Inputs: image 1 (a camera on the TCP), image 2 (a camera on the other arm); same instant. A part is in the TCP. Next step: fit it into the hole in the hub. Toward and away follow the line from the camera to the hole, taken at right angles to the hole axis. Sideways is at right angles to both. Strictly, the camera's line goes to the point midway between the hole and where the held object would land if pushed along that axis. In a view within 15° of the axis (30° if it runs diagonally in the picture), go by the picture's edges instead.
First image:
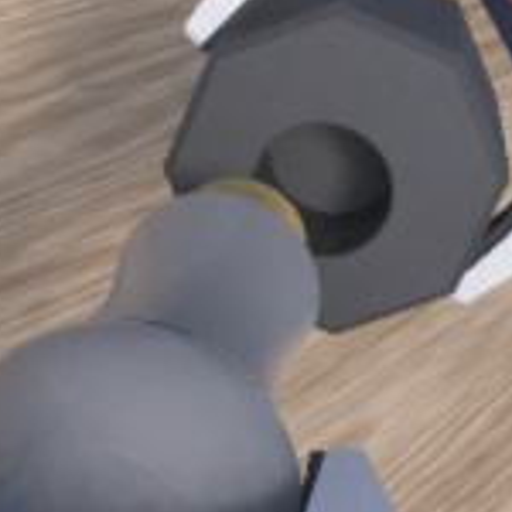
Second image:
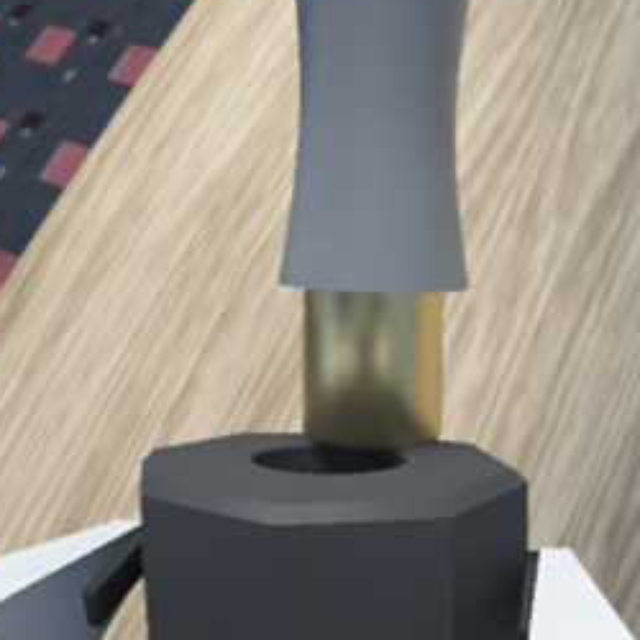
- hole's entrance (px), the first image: x=322, y=191
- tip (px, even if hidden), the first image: x=239, y=241
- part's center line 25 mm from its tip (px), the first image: x=210, y=302
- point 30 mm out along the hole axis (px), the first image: x=300, y=265
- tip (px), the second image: x=372, y=435
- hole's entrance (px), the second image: x=329, y=457
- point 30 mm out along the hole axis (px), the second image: x=329, y=216
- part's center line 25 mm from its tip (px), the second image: x=374, y=252
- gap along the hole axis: 1 mm
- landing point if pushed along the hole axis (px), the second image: x=372, y=439
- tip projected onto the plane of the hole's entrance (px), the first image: x=239, y=240

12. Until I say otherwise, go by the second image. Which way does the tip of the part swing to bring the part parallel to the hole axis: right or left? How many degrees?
1° right

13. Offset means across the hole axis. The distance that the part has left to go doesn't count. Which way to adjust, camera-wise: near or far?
Near.

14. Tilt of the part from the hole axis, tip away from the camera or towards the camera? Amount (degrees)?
1° away

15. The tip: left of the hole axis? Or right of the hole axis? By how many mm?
6 mm right

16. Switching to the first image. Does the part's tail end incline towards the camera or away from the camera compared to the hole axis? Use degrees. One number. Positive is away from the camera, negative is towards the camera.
-1
